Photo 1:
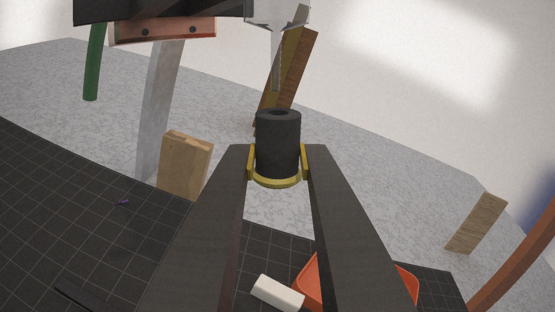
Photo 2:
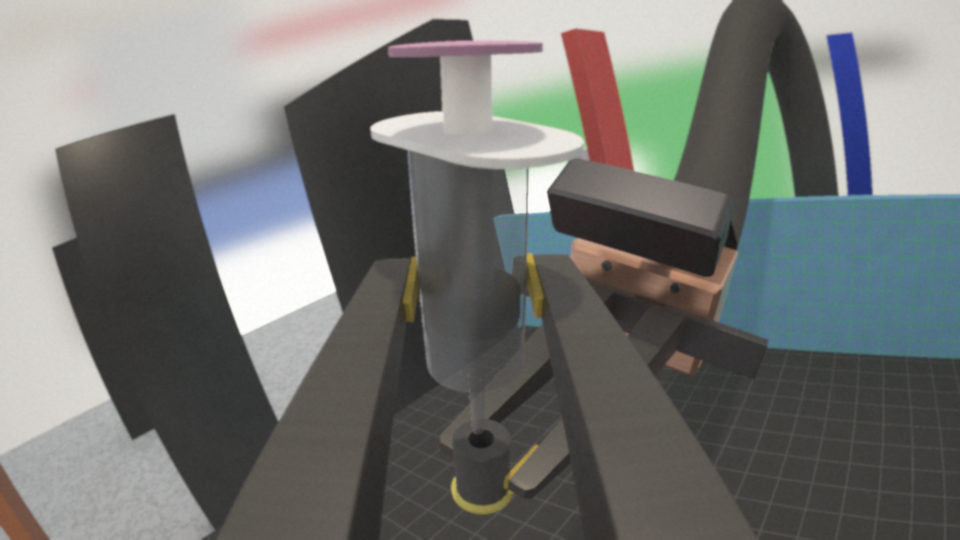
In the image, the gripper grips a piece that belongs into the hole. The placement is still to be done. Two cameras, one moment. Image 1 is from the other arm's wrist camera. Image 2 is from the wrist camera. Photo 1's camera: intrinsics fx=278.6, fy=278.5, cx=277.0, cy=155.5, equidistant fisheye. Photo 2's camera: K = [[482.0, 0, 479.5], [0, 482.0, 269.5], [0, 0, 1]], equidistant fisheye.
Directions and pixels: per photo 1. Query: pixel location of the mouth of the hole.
(278, 112)
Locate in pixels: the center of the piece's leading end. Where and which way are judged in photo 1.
(275, 90)
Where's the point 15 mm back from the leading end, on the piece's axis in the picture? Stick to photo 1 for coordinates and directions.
(276, 45)
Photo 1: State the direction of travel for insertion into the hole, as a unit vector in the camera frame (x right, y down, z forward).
[-0.02, 0.92, 0.40]
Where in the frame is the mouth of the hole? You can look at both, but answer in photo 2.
(481, 438)
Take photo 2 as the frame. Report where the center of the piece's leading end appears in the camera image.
(477, 429)
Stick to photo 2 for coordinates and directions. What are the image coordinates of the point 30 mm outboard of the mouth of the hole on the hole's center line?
(478, 349)
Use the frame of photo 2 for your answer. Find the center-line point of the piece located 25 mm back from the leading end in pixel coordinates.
(475, 351)
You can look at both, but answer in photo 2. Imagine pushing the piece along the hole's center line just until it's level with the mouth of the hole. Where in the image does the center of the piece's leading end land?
(478, 447)
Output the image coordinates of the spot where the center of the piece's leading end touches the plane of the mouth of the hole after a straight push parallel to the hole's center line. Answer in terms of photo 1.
(274, 110)
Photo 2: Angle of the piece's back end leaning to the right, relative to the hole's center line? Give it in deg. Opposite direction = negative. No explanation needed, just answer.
0.0
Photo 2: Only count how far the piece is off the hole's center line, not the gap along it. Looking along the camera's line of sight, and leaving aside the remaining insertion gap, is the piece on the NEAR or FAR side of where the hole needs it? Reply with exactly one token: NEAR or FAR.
NEAR
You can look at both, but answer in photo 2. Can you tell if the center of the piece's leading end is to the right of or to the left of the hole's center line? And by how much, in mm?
Left, 0.8 mm
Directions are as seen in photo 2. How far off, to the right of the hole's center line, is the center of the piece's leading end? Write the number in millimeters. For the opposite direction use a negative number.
-0.8
